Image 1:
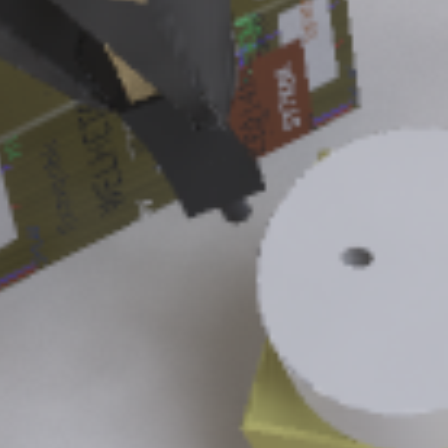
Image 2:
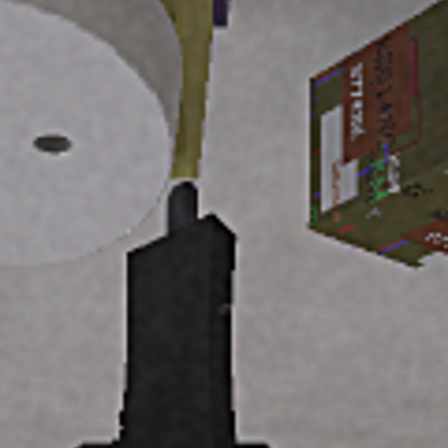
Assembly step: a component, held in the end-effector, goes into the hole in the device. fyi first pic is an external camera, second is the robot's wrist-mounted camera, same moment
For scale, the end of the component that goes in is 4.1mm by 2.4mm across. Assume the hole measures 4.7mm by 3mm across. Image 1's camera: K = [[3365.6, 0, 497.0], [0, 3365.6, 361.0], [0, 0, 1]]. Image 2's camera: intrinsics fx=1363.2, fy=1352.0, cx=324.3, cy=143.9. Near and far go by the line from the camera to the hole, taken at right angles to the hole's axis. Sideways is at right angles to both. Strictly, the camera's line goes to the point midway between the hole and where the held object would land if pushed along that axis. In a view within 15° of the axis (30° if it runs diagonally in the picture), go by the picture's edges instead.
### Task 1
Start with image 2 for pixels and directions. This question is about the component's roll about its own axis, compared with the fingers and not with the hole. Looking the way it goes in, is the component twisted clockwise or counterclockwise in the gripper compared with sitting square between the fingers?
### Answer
It's twisted counterclockwise in the gripper.
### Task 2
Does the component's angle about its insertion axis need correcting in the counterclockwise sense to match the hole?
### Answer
No.
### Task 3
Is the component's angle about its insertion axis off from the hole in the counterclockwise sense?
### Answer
Yes.
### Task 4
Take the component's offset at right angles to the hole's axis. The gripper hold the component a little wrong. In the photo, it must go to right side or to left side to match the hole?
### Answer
Left side
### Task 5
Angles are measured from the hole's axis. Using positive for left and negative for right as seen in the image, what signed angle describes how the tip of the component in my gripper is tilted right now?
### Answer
3.4°
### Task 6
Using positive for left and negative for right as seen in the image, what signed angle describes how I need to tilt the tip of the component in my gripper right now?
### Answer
-3.4°
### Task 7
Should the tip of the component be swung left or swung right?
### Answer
It should be swung right.
